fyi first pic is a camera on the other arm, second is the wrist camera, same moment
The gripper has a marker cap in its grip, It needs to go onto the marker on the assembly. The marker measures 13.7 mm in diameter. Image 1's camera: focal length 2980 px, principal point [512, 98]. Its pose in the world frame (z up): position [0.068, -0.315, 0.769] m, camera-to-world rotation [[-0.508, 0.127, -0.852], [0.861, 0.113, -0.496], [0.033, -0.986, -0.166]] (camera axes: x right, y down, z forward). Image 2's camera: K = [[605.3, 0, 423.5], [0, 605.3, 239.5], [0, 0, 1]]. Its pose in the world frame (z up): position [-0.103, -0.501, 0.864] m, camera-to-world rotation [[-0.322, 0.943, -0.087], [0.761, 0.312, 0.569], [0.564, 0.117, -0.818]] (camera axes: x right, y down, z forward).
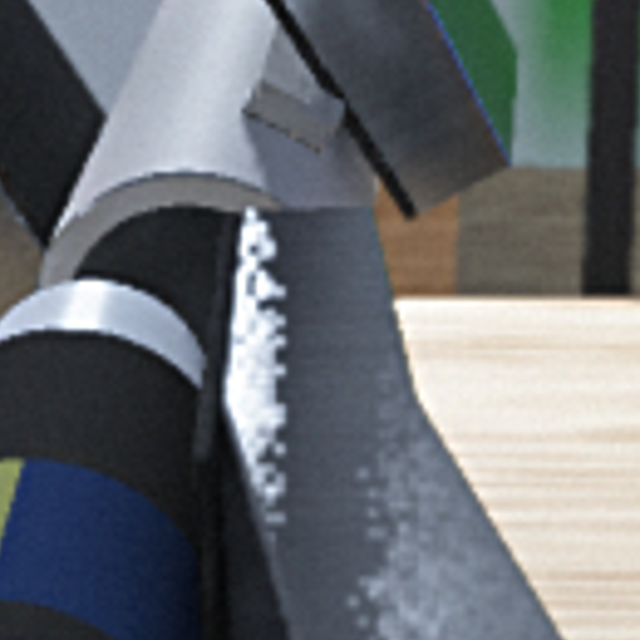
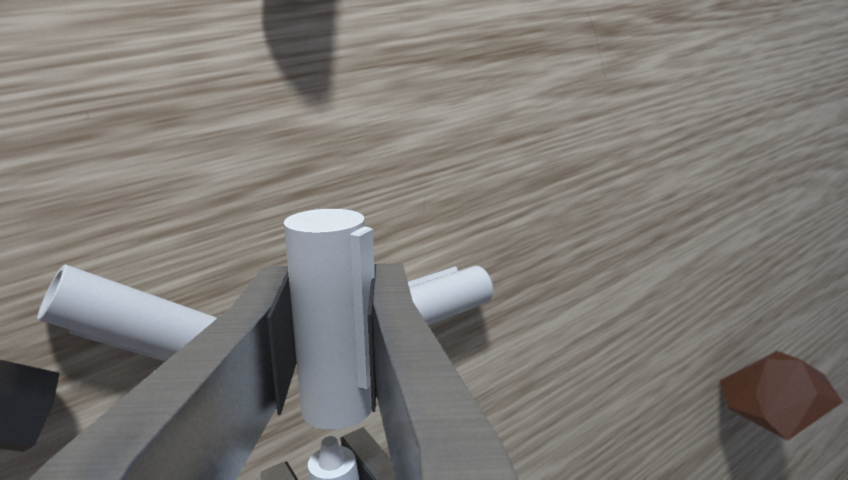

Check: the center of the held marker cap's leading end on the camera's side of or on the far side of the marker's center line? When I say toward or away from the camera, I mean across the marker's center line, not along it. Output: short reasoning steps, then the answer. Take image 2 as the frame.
Image 2: leading end at [337, 408], marker at [329, 441]
Image 1: leading end at [191, 323], marker at [106, 338]
Let g be the gap along the axis, d the offset away from image 2's camera, and s the offset to the right in image 2
s ≈ 3.0 mm
In image 2 it looks 7.7 mm out along the axis: 0.78 g + 0.63 d - 0.01 s = 7.7
In image 1 it looks 2.0 mm out along the axis: 0.42 g - 0.73 d + 0.54 s = 2.0
Solving: g = 7.1 mm, d = 3.5 mm
Final answer: far side
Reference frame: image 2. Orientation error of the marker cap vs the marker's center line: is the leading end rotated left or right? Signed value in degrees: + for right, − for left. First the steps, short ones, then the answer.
Leading end at [337, 408]
50 mm back along its center line: [324, 226]
If it were straight, that would be at [317, 229]
The difference has a component of 7.5 px right
At about 4.35 px/mm, that's 7.5 / 4.35 = 1.7 mm
Its tail end leans asin(1.7 / 50) = 2° that way, so its leading end points left
Final answer: -2
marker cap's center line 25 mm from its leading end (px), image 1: [237, 176]
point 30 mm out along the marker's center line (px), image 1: [154, 150]
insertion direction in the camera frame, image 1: [0.02, 0.33, -0.94]
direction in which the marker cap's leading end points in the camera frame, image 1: [-0.02, 0.31, -0.95]
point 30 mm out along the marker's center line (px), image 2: [317, 340]
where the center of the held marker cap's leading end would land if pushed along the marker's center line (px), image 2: [339, 430]
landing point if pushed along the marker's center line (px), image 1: [181, 374]
